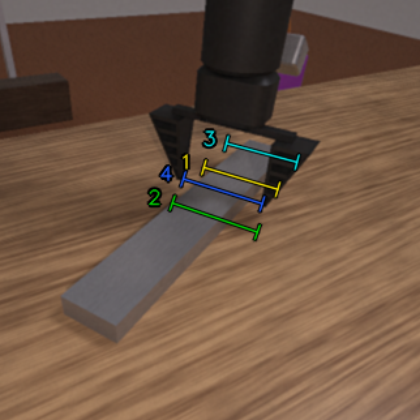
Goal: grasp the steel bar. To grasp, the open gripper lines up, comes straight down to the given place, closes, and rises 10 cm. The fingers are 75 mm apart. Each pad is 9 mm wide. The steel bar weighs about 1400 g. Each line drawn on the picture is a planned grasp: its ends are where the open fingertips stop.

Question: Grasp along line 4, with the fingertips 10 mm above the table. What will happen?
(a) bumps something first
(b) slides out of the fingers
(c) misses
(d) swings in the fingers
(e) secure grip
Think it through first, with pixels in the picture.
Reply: Open fingertips: (183, 178) and (262, 203)
Way in: clear.
The fingers overlap it by 6 mm from their tips.
Width at the pads: 41 mm
Once gripped, the pads press on it head-on.
Weight: about 1400 g
Center of mass: (202, 212), 37 mm horizontally from the middle of where it's gripped
That's more twist than the pads can resist.
Answer: d
